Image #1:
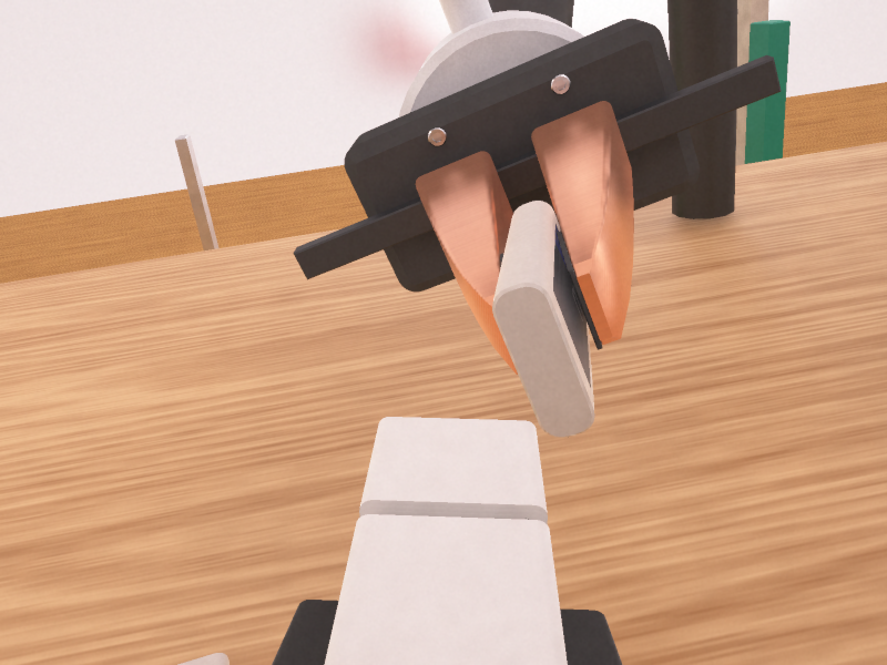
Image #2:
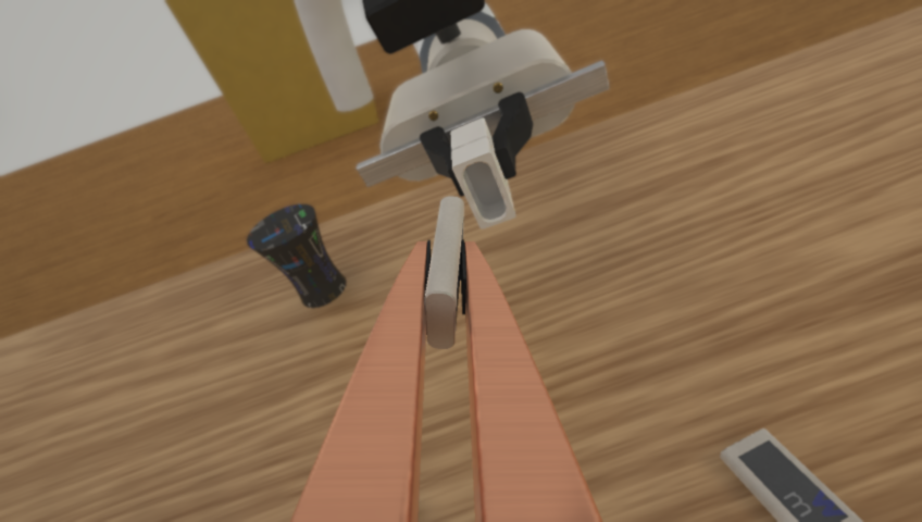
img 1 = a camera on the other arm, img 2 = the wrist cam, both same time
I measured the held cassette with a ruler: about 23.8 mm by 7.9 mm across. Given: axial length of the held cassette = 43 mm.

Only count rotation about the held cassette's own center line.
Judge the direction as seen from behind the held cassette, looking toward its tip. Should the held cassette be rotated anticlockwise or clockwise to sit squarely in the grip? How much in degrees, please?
0°
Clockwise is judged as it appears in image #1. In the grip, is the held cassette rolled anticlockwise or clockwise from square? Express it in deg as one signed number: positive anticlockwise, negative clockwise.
0
